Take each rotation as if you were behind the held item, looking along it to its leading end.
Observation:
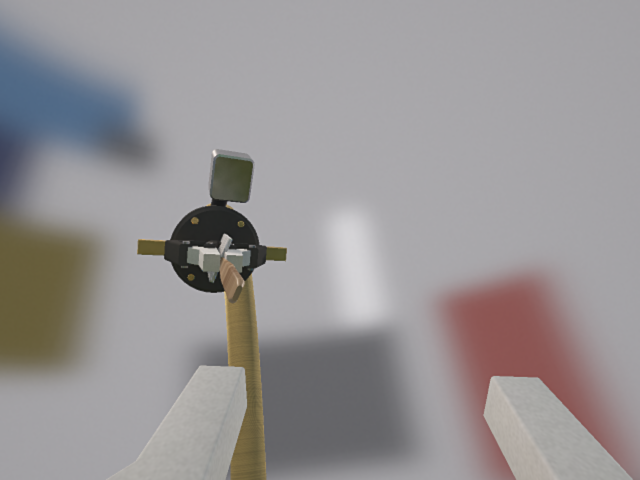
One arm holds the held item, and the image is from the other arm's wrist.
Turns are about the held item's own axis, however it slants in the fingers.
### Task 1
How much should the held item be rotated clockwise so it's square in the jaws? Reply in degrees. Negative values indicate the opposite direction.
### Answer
19.2

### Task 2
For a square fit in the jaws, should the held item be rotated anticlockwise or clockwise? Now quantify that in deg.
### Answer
clockwise, 19.2°
